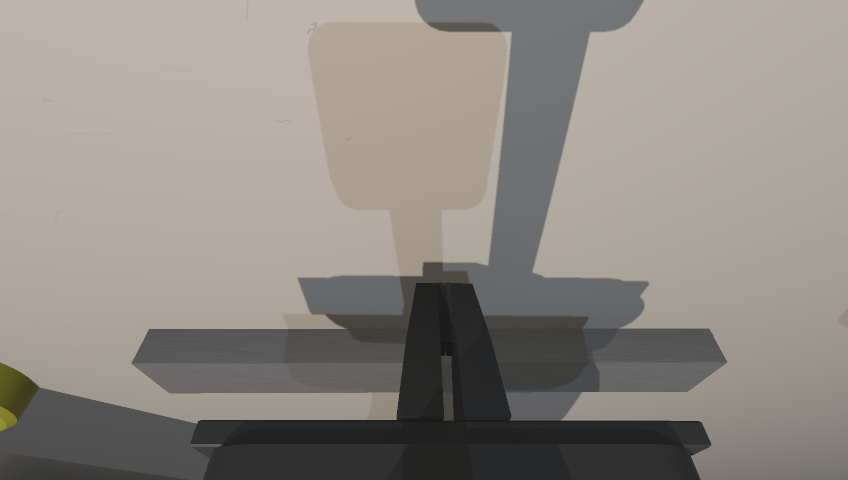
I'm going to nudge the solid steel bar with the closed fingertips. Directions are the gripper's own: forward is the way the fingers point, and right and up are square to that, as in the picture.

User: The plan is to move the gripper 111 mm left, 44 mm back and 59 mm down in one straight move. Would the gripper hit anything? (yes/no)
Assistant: no

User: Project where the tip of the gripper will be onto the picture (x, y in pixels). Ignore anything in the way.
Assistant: (142, 474)

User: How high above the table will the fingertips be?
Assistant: 55 mm
